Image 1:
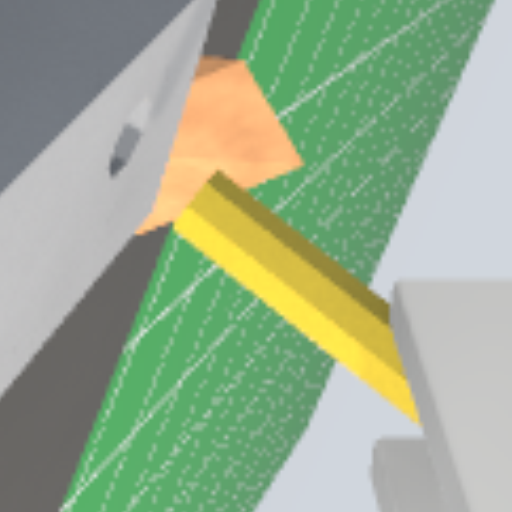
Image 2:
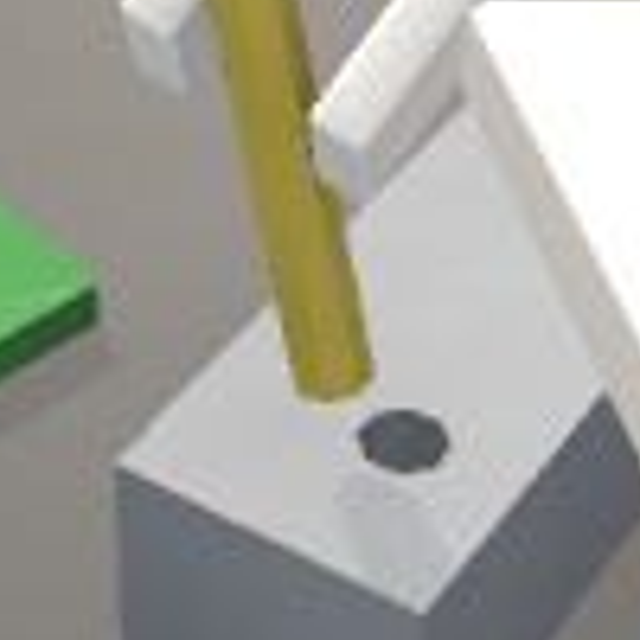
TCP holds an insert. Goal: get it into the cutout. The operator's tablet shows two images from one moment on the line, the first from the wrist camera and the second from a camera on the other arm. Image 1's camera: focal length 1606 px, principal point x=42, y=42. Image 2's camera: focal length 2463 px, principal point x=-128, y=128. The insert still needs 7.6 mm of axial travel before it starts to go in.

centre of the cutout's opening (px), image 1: x=129, y=136
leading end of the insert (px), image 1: x=194, y=198
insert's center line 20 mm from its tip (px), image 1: x=350, y=322
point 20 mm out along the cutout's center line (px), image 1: x=310, y=223
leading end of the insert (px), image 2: x=334, y=379
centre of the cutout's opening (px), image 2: x=403, y=440
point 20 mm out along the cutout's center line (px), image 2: x=413, y=283
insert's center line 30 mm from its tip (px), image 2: x=274, y=103
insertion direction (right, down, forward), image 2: [0.08, 0.80, 0.60]
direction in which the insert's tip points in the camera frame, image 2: [0.26, 0.87, 0.42]
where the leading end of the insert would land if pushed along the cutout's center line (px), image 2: x=332, y=436
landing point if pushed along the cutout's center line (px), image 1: x=130, y=167
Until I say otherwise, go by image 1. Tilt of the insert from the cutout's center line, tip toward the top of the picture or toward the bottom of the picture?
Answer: up
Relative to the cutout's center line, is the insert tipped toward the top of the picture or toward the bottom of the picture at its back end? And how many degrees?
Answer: down, 12.8°
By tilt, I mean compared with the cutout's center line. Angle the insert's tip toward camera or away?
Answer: away
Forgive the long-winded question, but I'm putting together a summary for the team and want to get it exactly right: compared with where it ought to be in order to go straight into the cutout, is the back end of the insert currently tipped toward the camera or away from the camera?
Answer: Away
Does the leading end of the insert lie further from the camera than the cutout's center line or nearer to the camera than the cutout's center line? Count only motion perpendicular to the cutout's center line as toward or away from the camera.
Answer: further
